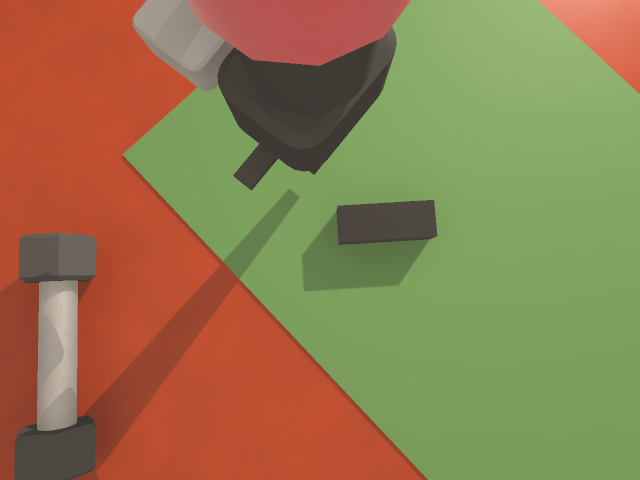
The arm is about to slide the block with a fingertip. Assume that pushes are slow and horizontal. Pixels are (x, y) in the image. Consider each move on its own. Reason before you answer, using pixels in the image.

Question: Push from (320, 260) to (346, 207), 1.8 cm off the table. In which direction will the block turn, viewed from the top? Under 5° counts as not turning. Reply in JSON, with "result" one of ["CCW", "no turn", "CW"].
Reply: Center of mass: (385, 222)
Looking along the push, its line passes 3.2 cm left of the center of mass.
Pushing on the left turns it clockwise.
Answer: {"result": "CW"}

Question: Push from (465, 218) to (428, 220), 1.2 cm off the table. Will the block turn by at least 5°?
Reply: Center of mass: (385, 222)
The line of the push goes through the center of mass.
That leaves almost no lever to turn it.
Answer: No.
